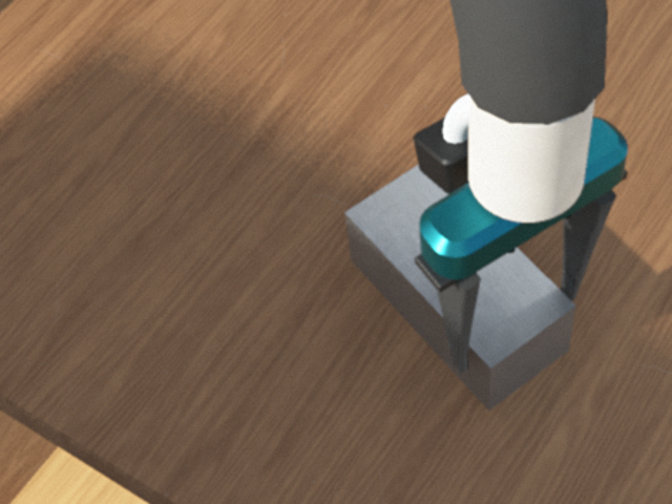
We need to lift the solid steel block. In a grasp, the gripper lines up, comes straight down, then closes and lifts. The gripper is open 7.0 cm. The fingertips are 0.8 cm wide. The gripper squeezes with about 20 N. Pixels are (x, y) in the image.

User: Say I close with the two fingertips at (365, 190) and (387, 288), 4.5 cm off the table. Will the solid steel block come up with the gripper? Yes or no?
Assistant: No
